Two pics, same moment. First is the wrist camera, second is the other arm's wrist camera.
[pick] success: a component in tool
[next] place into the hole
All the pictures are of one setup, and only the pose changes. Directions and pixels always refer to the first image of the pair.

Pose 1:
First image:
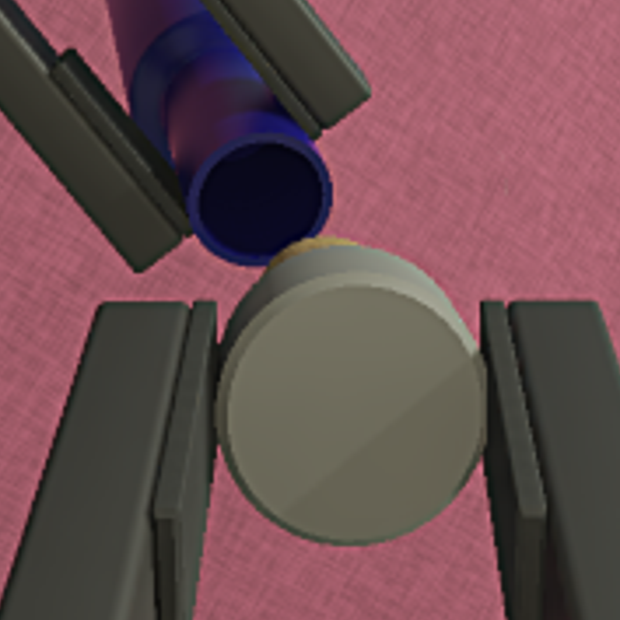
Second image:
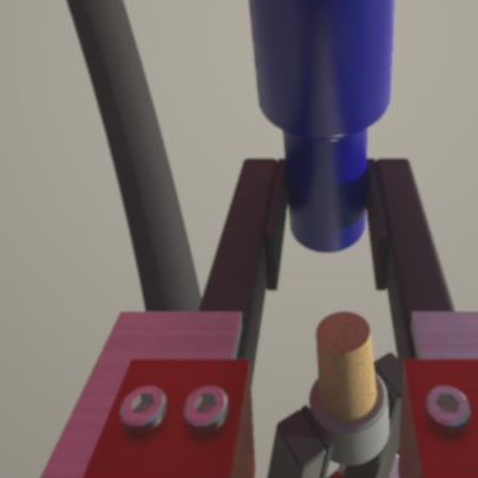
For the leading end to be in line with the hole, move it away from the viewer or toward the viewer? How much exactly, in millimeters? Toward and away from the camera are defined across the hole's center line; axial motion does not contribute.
Away, 5 mm
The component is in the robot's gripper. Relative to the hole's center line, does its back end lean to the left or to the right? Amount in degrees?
Left, 2°
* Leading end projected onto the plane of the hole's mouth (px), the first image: (264, 162)

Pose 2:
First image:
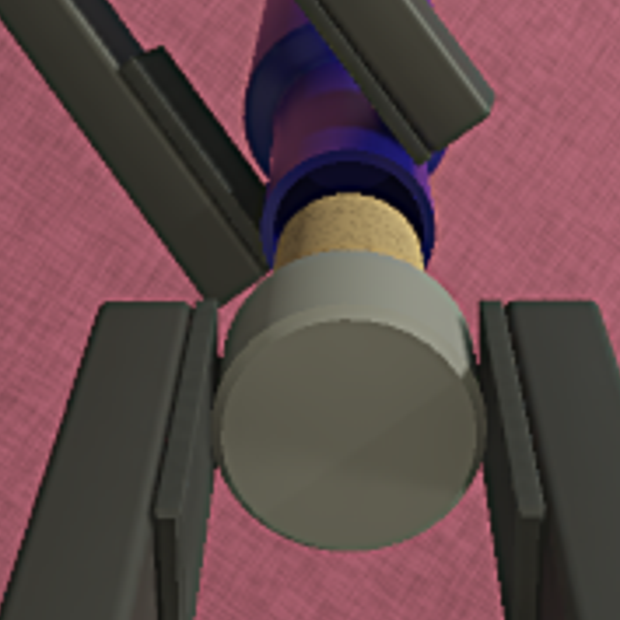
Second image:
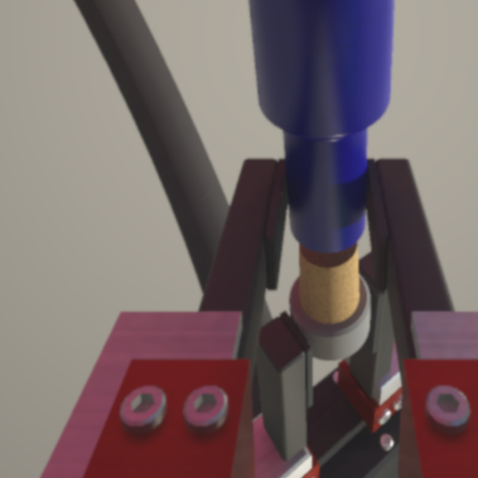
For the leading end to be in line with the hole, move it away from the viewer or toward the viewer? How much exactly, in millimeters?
0 mm
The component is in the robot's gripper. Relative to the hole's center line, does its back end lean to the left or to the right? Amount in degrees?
0°
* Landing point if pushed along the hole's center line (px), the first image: (348, 232)

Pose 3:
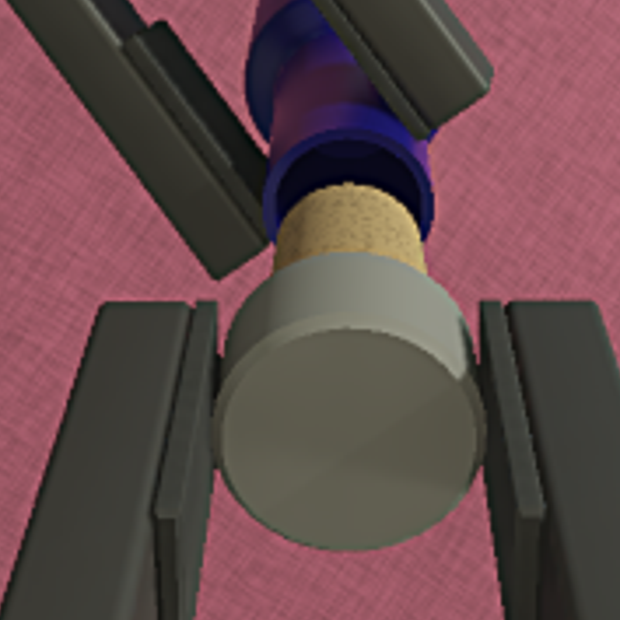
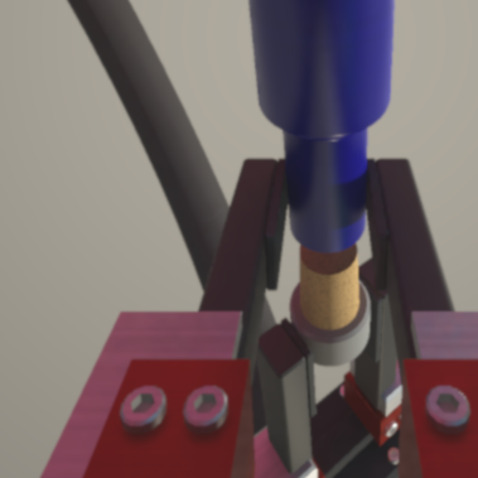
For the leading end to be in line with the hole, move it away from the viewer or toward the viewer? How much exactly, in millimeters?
0 mm
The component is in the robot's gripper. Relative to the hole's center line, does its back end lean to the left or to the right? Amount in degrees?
0°
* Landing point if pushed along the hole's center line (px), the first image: (348, 208)
